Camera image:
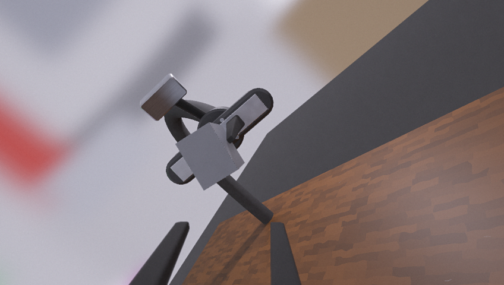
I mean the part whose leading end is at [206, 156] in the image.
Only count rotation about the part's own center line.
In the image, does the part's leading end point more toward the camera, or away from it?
toward
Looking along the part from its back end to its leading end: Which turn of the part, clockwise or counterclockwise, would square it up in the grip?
clockwise
